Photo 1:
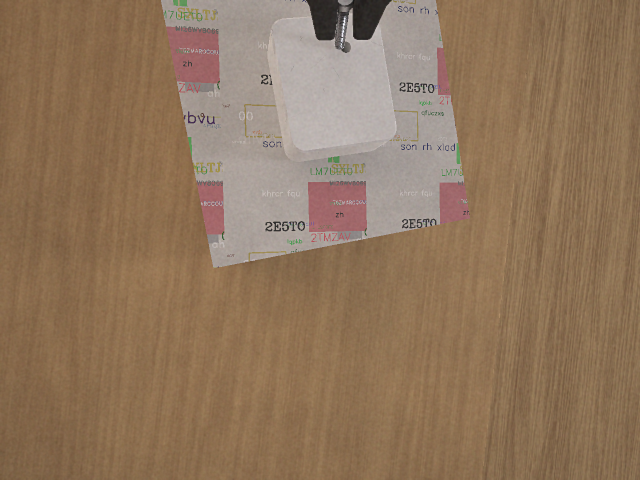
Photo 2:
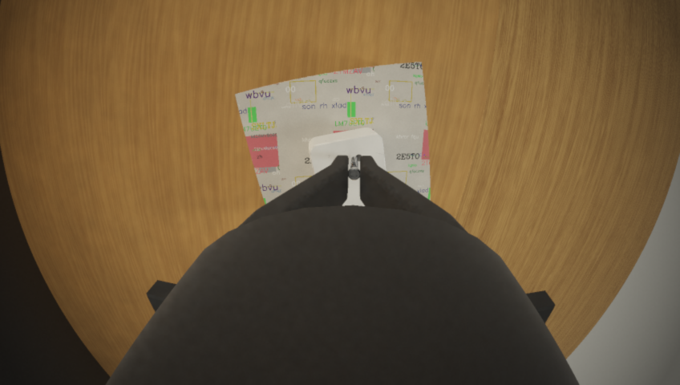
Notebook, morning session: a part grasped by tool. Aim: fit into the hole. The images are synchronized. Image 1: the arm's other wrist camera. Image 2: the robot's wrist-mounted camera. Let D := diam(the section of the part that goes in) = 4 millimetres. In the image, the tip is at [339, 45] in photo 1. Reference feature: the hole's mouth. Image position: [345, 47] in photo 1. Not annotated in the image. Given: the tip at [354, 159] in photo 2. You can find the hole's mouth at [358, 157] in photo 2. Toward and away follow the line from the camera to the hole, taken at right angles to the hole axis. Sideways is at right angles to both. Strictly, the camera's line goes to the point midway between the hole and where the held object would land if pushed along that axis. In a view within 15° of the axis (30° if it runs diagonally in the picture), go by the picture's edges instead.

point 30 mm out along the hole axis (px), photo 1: [370, 2]
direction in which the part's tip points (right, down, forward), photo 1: [-0.01, 0.02, 1.00]
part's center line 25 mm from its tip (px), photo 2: [354, 172]
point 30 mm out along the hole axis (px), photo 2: [370, 175]
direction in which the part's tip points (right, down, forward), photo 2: [0.05, -0.38, 0.93]
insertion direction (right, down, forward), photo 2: [-0.13, -0.41, 0.90]
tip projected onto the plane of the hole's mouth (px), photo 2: [353, 158]
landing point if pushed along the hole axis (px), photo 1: [338, 47]
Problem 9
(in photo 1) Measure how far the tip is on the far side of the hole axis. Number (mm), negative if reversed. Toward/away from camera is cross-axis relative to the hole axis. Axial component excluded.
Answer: -1.7
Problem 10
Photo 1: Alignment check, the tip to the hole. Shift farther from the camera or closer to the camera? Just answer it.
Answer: farther
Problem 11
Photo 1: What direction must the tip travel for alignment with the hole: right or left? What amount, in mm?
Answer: right, 2.5 mm
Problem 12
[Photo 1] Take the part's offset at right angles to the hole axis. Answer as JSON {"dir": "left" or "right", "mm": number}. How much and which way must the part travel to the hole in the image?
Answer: {"dir": "right", "mm": 2.5}
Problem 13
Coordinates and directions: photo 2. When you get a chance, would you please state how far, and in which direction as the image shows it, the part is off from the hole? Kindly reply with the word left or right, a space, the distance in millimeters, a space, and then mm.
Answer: left 3.0 mm
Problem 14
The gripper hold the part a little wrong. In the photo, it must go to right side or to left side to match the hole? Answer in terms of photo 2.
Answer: Right side
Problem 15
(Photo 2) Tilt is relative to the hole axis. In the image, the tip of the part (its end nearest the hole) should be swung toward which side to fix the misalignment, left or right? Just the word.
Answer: left
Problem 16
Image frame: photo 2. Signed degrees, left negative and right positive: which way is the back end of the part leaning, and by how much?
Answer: -11°
